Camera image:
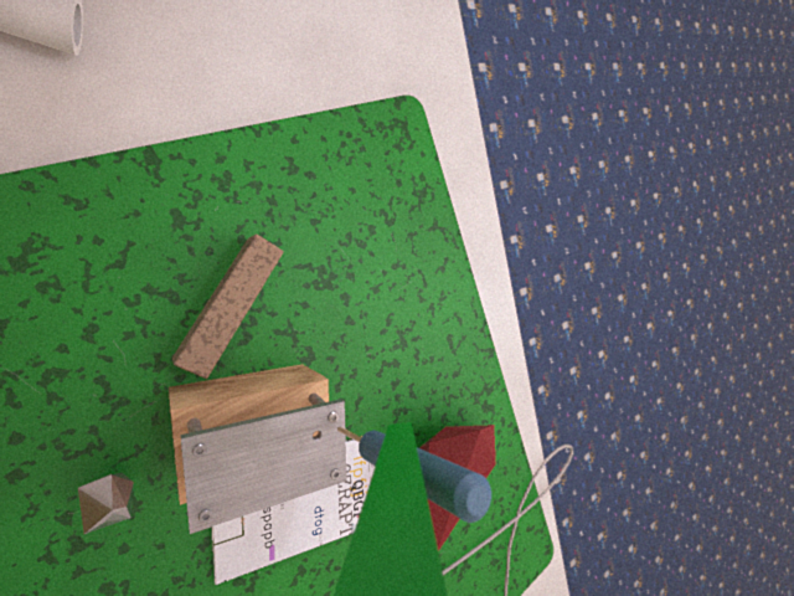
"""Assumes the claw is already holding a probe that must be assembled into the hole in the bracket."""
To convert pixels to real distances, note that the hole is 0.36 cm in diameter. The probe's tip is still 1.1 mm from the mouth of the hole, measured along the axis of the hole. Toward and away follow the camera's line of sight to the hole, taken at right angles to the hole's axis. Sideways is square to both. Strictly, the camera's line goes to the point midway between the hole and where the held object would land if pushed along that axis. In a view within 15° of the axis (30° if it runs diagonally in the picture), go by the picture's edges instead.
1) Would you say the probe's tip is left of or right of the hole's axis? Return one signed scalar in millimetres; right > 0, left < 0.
8.0
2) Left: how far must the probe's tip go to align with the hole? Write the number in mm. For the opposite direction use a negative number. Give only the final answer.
8.0
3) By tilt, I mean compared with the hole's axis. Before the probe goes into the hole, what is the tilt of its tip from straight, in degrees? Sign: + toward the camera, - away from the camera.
-12.5°
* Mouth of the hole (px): (317, 435)
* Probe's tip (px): (337, 428)
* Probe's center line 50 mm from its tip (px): (388, 454)
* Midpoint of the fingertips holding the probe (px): (406, 457)
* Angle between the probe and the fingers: 35.7°
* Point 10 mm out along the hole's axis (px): (325, 445)
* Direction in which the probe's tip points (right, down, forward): [-0.45, 0.12, 0.88]
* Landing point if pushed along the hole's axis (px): (336, 427)
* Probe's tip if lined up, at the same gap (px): (317, 436)
